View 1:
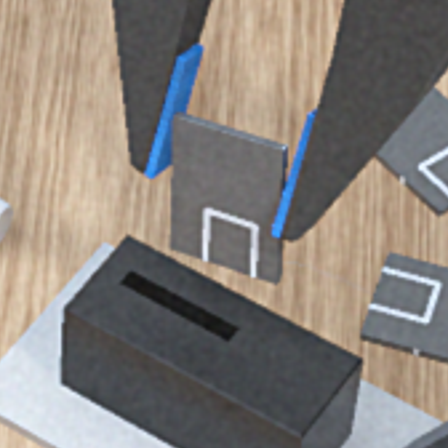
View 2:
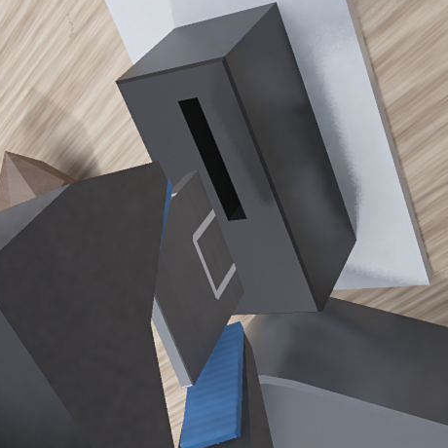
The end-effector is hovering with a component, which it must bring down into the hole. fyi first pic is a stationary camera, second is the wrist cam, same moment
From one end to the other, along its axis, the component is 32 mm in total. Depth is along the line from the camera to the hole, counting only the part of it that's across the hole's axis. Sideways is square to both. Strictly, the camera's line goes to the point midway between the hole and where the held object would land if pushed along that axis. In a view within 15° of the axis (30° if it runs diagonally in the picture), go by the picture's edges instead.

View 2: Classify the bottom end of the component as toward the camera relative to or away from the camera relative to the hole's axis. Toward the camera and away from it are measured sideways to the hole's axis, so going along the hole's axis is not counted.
Away
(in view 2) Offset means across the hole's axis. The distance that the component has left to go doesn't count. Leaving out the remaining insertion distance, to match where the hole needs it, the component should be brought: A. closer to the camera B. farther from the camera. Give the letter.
A
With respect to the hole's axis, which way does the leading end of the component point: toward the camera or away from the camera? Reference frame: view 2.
Away
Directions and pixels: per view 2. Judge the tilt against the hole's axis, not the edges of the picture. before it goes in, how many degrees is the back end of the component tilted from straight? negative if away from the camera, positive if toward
+15.4°
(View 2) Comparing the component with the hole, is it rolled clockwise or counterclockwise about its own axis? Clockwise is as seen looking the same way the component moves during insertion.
Counterclockwise
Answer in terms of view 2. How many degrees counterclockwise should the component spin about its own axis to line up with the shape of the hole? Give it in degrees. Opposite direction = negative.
-2.9
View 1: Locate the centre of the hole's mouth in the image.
(179, 305)
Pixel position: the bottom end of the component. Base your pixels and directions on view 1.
(225, 265)
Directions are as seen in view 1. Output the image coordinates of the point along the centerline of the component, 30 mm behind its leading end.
(229, 138)
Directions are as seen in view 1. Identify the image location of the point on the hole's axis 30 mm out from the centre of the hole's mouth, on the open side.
(187, 210)
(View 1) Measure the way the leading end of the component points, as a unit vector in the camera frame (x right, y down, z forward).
[0.03, 0.83, 0.55]
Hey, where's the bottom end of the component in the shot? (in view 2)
(217, 233)
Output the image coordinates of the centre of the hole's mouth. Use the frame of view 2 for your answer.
(213, 162)
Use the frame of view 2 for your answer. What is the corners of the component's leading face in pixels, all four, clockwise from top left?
(187, 172), (198, 169), (245, 290), (234, 293)
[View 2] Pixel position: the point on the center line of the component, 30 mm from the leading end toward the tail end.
(162, 311)
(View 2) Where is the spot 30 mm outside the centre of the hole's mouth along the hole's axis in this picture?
(140, 254)
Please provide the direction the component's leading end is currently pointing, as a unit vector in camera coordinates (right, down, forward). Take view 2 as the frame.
[0.25, -0.42, 0.87]
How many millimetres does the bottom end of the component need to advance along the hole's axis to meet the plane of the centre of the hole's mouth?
14 mm
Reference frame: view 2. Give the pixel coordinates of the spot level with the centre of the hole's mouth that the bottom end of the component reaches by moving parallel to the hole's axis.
(245, 192)
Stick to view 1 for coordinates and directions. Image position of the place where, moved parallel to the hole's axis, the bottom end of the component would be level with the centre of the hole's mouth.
(220, 308)
